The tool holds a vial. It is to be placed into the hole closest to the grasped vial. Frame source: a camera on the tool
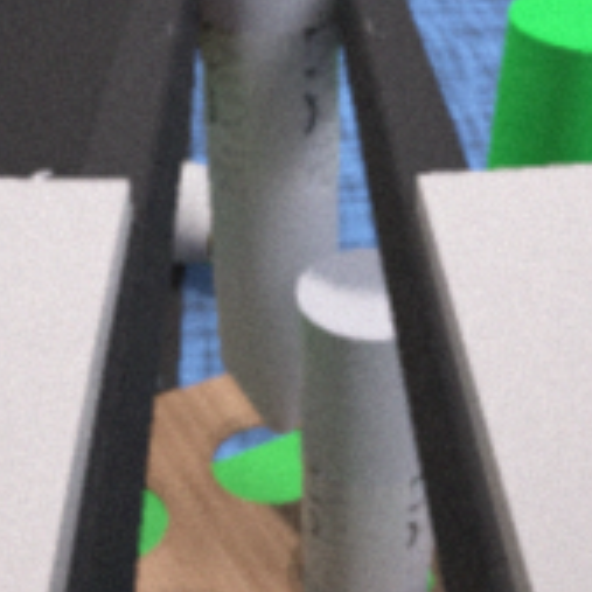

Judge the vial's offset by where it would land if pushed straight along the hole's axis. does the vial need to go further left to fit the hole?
yes
